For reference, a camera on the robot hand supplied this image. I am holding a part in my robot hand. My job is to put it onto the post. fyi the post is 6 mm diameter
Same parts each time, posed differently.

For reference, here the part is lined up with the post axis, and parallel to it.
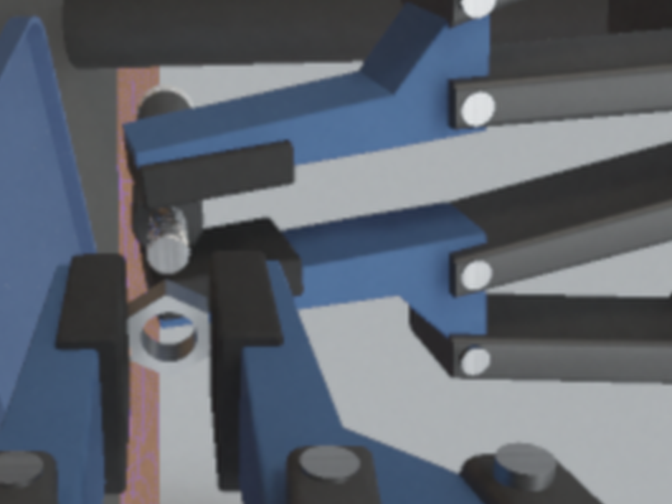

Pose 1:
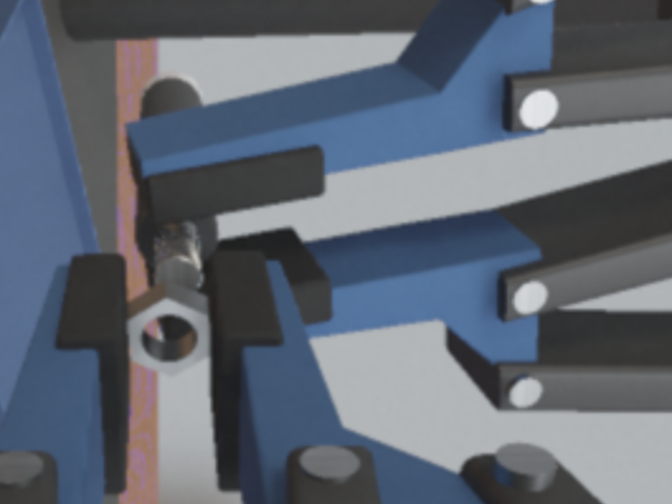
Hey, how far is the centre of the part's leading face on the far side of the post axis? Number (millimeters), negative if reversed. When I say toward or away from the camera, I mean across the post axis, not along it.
5
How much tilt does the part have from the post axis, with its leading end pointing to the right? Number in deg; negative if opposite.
0
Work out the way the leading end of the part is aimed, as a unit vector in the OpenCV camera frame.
[0.00, -0.53, 0.85]
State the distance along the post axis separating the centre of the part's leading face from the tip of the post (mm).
1

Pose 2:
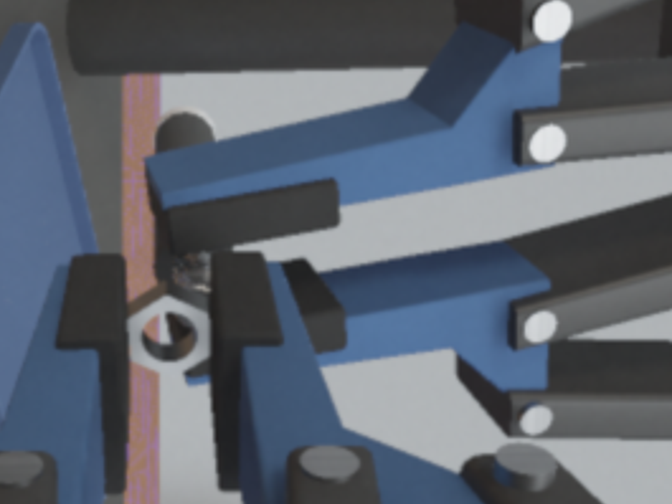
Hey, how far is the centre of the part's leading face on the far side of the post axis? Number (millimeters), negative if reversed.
0
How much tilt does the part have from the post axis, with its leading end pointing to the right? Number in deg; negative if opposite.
-1
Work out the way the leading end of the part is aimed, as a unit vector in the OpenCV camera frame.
[-0.01, -0.46, 0.89]
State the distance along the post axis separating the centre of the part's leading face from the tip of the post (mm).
2

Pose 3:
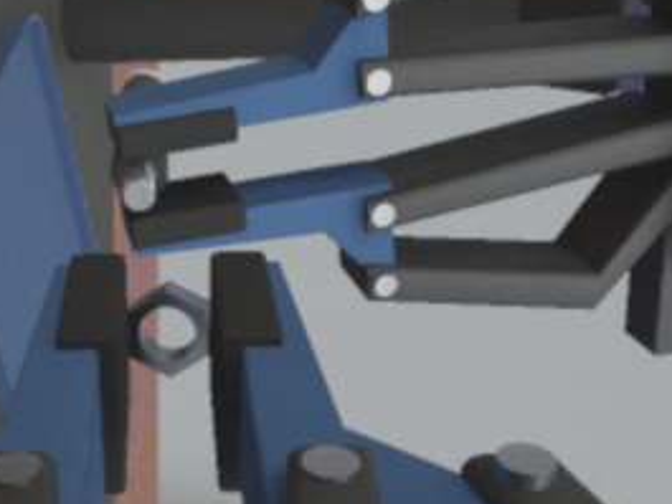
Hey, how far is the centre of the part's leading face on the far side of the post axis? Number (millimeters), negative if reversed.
-7
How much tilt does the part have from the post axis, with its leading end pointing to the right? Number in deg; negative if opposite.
7
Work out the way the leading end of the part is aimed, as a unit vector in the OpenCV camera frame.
[0.13, -0.32, 0.94]
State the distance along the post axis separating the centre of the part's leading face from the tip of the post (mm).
67

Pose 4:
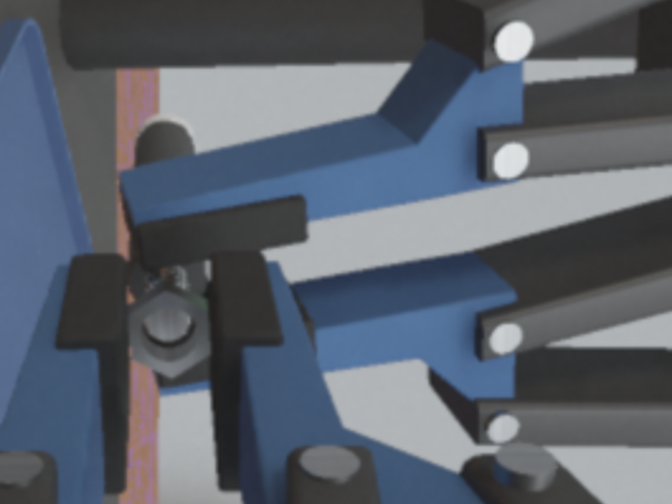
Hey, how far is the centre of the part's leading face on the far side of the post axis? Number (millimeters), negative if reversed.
-2
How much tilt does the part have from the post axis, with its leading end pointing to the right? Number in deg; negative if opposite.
0
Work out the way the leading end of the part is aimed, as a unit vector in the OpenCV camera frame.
[0.00, -0.32, 0.95]
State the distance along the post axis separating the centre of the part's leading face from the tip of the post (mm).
4

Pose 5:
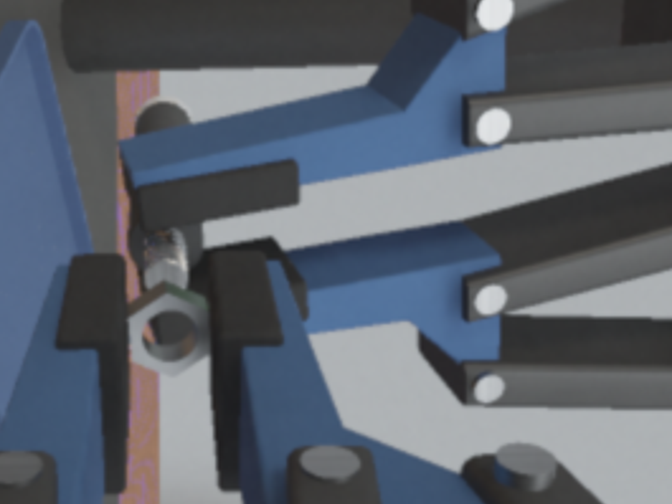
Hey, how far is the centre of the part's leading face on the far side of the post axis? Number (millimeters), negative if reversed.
0
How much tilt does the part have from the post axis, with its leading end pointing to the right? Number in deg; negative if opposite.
-5
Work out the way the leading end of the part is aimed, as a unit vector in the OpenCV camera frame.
[-0.08, -0.40, 0.91]
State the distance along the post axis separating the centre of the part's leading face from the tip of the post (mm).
12
